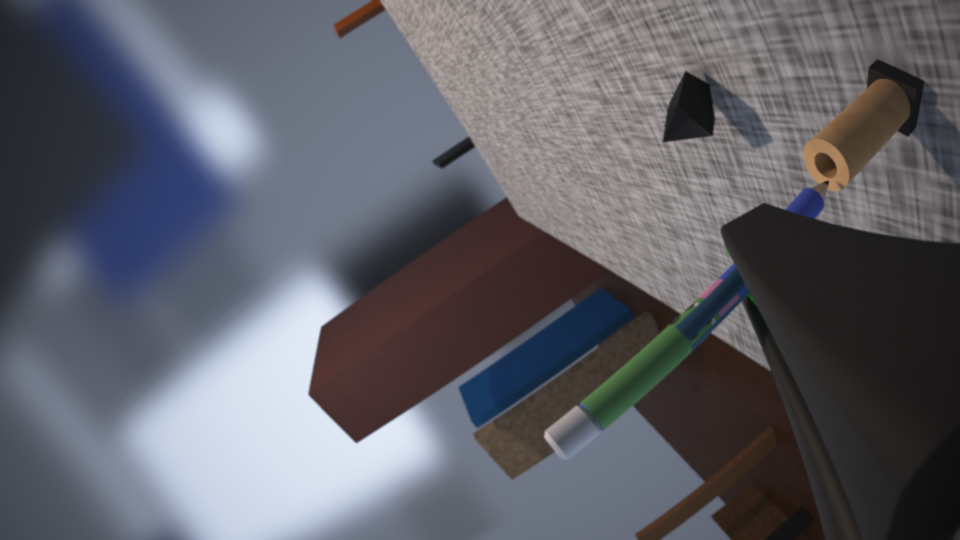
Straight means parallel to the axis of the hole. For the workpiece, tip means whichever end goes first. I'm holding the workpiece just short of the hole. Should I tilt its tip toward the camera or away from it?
Toward the camera.
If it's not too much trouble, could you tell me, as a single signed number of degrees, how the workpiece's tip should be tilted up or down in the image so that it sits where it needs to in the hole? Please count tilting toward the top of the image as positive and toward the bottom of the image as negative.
-4°
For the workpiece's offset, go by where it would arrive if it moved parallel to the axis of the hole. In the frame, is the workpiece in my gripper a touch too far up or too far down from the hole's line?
down
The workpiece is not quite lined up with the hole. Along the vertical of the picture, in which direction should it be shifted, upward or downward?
Upward
